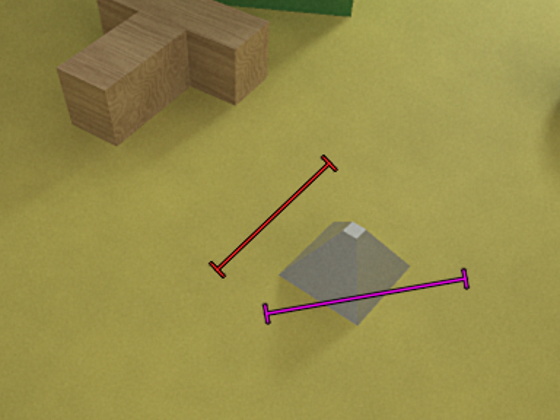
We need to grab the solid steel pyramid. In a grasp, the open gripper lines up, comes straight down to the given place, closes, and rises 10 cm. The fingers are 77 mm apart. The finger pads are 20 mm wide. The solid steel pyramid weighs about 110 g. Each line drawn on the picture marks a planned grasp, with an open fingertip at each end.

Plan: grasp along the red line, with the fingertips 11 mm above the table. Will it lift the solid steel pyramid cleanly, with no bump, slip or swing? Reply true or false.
false
